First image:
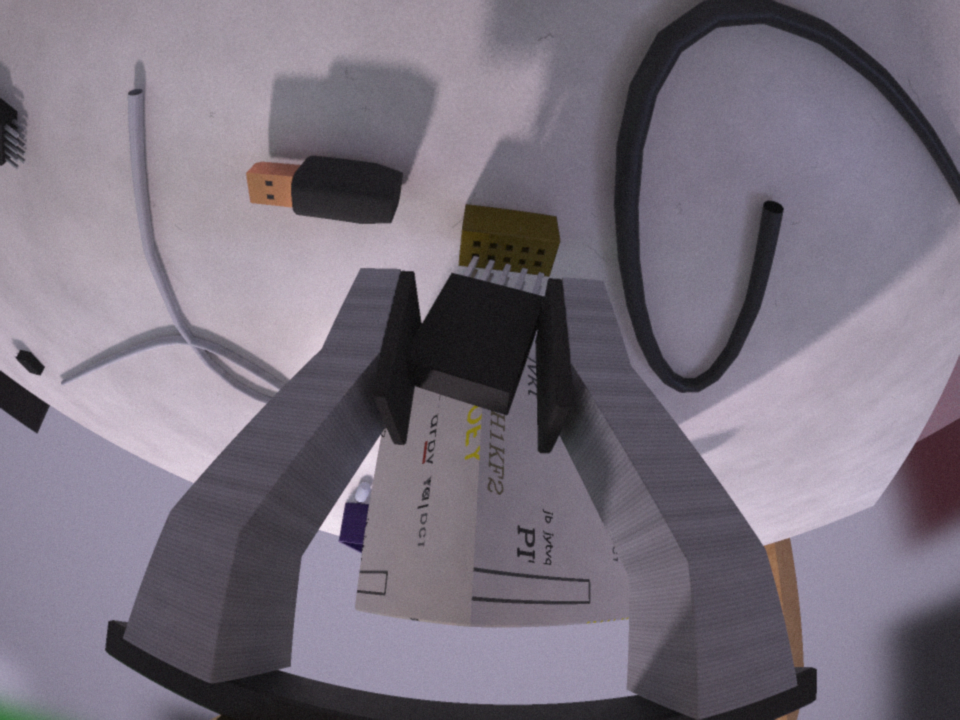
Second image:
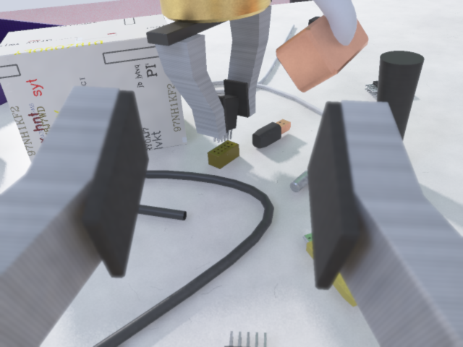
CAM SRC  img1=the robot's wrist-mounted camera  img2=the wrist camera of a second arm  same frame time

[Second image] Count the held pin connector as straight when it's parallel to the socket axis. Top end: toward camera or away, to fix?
toward

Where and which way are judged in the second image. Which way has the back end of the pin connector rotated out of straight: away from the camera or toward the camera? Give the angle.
Away from the camera, 13°

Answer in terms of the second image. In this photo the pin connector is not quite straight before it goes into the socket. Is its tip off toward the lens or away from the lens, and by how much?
Toward the lens, 13°

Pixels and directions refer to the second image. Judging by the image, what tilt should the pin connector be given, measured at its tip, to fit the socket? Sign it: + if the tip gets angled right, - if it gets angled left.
10°

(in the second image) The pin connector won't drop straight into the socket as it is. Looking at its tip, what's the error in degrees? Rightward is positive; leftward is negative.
-10°

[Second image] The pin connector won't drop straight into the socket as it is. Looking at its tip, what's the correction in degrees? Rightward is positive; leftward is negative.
+10°
